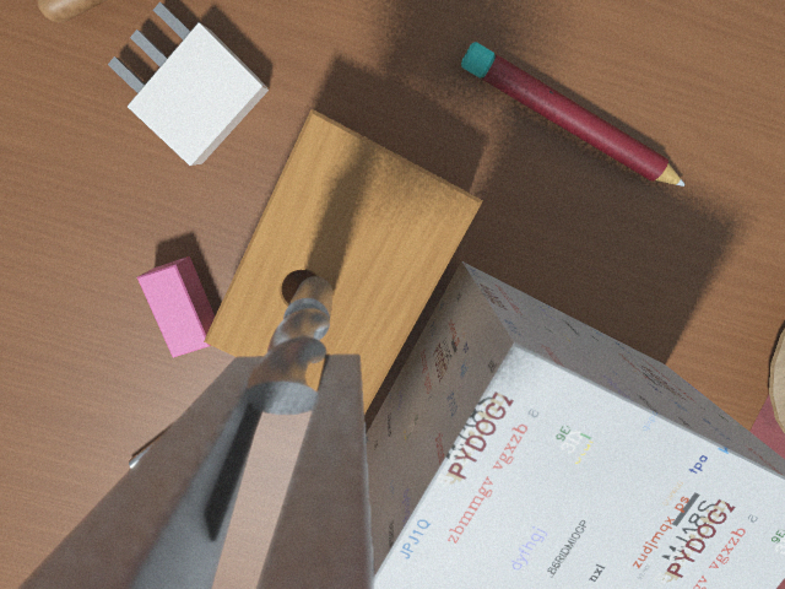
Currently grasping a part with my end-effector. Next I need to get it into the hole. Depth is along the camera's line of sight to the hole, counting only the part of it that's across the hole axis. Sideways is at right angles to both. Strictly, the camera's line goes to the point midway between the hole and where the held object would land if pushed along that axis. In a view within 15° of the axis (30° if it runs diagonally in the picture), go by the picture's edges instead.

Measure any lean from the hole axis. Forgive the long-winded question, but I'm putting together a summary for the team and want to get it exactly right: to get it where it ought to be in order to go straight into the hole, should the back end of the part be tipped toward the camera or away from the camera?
Away
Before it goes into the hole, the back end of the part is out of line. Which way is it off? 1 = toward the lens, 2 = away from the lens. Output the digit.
1
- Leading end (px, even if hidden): (315, 293)
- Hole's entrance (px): (301, 290)
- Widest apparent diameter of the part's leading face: 28 px
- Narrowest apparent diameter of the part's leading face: 28 px
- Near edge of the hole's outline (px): (310, 272)
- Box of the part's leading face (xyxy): [301, 279, 329, 307]
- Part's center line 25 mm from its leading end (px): (311, 306)
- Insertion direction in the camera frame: [-0.01, -0.26, 0.97]
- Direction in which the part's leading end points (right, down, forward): [-0.08, -0.15, 0.99]
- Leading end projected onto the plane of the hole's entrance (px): (315, 293)
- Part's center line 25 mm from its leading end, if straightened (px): (305, 315)
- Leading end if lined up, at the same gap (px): (301, 290)
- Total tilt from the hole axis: 7°
